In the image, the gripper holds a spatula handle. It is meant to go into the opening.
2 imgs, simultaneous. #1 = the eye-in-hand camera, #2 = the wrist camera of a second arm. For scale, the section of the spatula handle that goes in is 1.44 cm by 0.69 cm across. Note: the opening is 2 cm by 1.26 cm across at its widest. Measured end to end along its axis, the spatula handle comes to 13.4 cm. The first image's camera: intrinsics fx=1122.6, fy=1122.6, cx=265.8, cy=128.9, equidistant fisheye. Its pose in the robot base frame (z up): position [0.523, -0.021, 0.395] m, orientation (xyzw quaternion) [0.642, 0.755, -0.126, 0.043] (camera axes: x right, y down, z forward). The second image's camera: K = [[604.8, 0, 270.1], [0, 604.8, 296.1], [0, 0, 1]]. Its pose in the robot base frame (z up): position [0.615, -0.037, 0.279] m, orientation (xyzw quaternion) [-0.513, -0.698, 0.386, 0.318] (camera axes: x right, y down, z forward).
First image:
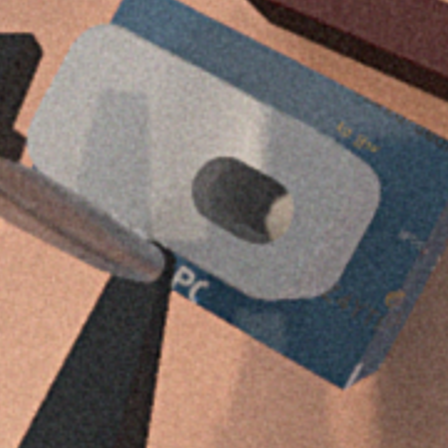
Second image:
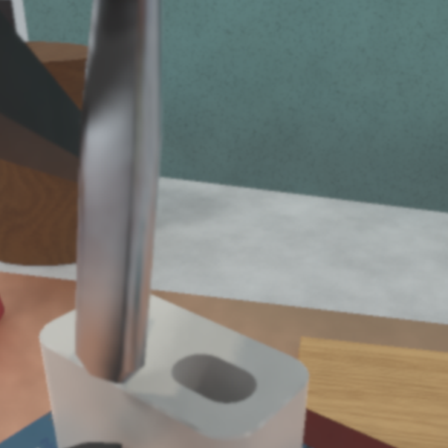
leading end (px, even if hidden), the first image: (131, 261)
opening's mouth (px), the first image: (241, 200)
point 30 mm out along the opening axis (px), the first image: (193, 185)
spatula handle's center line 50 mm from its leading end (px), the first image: (38, 205)
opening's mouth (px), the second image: (213, 377)
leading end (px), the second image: (109, 374)
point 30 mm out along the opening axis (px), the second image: (214, 251)
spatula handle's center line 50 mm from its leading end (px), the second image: (122, 111)
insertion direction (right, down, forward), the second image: [-0.05, 0.86, 0.50]
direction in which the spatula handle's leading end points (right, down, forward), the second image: [-0.15, 0.91, 0.39]
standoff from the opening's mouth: 7 mm
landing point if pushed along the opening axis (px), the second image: (111, 402)
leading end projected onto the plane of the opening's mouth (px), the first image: (143, 262)
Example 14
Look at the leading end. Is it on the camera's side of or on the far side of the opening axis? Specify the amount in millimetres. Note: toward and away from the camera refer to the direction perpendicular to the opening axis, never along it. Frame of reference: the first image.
far side, 17 mm
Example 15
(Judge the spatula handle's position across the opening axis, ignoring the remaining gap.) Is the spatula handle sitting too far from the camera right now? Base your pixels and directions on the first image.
Yes
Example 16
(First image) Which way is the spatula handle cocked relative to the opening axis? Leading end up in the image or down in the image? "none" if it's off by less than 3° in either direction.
down
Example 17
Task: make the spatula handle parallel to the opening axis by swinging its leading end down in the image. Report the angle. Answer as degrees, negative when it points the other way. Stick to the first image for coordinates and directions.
-8
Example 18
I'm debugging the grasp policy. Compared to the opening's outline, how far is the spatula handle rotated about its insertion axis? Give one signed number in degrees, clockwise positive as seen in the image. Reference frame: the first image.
-15°
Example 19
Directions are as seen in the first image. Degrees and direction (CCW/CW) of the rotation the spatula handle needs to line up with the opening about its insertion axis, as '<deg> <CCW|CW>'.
15 CW
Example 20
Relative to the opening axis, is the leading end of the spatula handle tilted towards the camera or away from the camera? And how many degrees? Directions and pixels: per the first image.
away, 4°
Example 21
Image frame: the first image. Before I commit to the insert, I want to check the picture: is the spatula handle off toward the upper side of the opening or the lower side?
It's off toward the lower side in the picture.
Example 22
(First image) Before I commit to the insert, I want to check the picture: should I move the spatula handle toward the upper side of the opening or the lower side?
Move it toward the upper side in the picture.
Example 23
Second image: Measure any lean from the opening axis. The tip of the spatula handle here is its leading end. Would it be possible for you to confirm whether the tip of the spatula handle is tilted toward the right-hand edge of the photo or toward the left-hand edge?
It is tilted toward the left-hand edge.
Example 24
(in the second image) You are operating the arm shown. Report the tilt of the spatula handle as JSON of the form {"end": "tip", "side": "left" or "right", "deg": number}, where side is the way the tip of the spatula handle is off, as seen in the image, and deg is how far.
{"end": "tip", "side": "left", "deg": 7}
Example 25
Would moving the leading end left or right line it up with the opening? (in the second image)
right
